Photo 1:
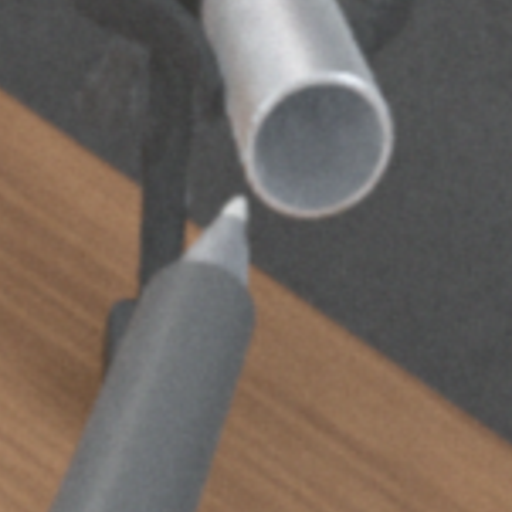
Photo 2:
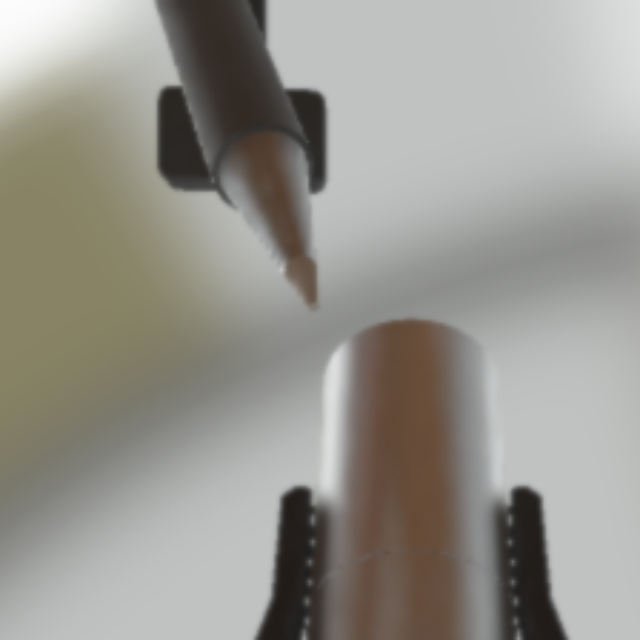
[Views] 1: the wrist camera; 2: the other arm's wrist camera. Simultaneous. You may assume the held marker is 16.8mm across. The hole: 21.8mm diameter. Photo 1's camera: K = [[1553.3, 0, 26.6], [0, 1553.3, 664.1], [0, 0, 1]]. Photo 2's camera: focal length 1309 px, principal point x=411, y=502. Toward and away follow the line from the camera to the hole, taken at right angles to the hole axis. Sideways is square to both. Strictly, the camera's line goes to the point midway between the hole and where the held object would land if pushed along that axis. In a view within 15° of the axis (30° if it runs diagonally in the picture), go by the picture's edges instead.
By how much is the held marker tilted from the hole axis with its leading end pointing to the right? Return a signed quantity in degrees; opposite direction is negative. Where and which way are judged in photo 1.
15
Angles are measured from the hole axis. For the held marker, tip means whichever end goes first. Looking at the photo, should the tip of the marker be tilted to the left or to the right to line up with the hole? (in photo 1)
To the left.
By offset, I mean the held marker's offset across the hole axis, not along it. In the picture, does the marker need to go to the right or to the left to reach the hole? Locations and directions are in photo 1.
It needs to go to the right.
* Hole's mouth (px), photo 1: x=318, y=148
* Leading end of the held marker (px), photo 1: x=239, y=202
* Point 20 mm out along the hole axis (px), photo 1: x=338, y=201
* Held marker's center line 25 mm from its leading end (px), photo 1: x=211, y=276
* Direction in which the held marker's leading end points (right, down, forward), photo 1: [0.26, -0.65, 0.71]
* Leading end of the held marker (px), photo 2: x=314, y=307
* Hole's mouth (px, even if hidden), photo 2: x=411, y=387
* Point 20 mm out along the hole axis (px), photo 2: x=411, y=300
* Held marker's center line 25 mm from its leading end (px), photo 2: x=277, y=209
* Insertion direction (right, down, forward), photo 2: [0.00, 0.72, -0.70]
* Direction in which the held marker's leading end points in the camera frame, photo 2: [0.28, 0.71, -0.65]
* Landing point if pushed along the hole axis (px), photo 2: x=309, y=365
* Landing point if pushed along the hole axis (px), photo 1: x=230, y=168
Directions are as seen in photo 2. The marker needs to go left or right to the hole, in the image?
Right
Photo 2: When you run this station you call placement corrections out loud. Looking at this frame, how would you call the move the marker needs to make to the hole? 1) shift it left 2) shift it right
2
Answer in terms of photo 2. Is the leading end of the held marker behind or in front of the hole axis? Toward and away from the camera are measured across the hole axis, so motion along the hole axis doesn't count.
In front
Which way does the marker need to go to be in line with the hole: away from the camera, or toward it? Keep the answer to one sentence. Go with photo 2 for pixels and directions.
It needs to go away from the camera.
